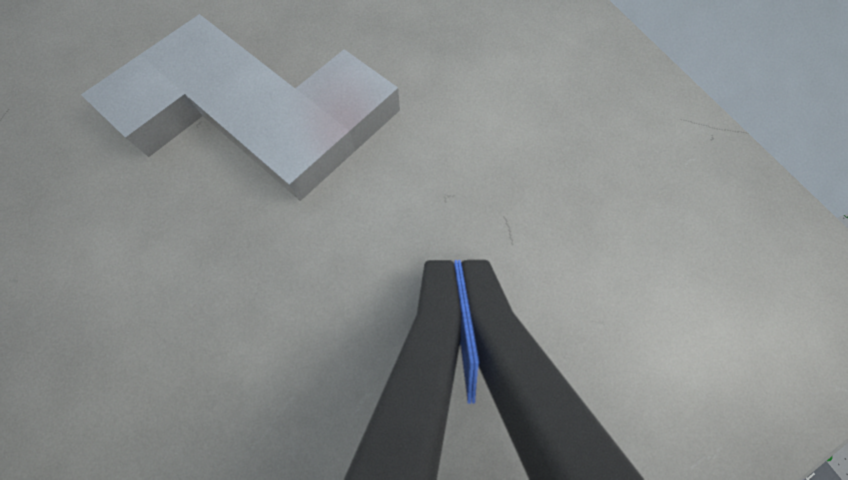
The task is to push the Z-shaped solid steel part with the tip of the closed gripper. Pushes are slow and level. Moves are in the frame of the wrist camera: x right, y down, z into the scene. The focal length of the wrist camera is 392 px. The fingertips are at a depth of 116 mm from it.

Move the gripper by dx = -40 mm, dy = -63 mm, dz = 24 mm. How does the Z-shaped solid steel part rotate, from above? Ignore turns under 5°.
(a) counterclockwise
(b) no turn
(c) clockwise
a
